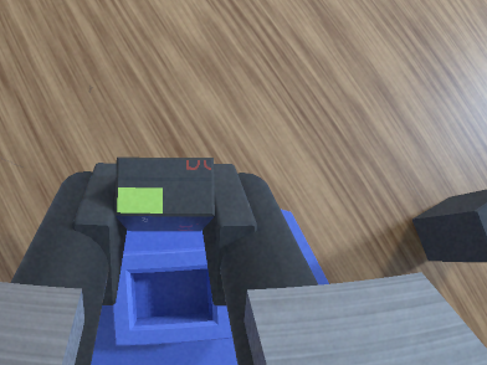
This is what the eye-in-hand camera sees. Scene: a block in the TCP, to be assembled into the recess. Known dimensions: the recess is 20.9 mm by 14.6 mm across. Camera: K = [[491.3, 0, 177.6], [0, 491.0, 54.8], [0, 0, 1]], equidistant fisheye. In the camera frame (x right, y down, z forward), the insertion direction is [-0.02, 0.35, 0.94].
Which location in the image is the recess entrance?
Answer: (171, 298)
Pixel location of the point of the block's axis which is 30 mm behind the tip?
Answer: (164, 189)
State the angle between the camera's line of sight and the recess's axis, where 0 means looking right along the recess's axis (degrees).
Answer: 8 deg
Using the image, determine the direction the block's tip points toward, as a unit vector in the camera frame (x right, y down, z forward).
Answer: [-0.03, 0.42, 0.91]
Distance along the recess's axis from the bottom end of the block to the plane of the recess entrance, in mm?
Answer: Hard to tell when looking along the axis: about 12 to 26 mm. A side view would help.
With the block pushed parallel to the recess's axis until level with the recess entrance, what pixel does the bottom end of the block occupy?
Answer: (164, 213)
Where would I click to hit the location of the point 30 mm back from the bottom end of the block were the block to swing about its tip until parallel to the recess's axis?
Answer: (164, 202)
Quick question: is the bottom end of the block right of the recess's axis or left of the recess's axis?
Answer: Left
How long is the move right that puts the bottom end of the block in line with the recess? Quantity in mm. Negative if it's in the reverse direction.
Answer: 1.9
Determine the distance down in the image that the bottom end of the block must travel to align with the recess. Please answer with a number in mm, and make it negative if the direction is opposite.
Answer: 22.9
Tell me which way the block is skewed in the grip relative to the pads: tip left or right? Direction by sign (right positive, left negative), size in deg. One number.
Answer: 0
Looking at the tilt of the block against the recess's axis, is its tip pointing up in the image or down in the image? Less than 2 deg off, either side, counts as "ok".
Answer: Down
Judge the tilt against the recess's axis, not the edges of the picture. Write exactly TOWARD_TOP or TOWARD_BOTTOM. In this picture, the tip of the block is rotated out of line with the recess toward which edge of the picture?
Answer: TOWARD_BOTTOM
